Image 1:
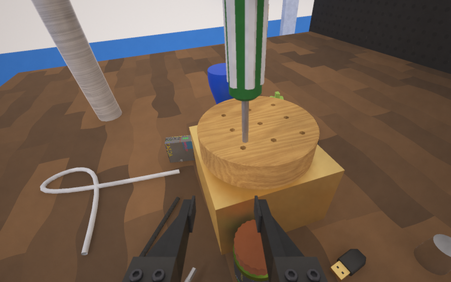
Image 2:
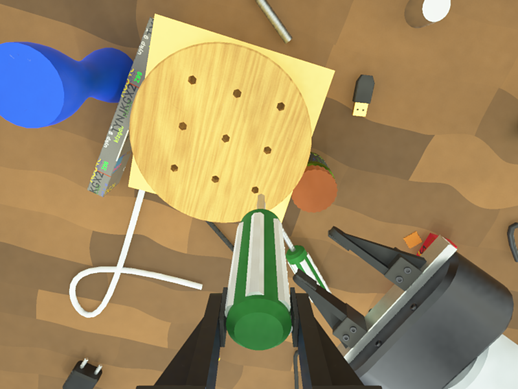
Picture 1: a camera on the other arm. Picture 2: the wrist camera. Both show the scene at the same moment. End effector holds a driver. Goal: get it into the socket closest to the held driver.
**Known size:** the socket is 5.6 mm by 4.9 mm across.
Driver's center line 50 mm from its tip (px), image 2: (260, 234)
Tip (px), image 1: (245, 141)
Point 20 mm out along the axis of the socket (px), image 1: (243, 128)

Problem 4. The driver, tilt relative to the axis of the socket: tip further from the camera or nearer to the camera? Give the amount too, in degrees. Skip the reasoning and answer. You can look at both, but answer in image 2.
Further, 0.1°
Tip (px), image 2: (261, 197)
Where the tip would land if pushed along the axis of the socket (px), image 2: (261, 191)
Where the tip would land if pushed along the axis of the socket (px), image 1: (245, 150)
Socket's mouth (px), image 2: (255, 190)
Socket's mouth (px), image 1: (243, 147)
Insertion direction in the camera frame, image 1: [0.05, 0.79, 0.62]
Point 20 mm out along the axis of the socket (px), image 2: (254, 201)
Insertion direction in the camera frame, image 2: [0.00, -0.38, 0.93]
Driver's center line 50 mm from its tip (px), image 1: (245, 81)

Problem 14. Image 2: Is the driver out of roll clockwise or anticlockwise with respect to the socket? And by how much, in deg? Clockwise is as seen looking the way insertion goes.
Hard to tell from this view: somewhere between 9.0° clockwise and 23.0° anticlockwise. I'd look again from closer, or from another side.
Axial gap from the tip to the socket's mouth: 10.2 mm
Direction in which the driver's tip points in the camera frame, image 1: [0.06, 0.79, 0.61]

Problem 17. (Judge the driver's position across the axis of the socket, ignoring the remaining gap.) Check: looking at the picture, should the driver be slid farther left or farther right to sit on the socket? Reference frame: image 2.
Farther left

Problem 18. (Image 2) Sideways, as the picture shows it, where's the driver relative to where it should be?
Too far right
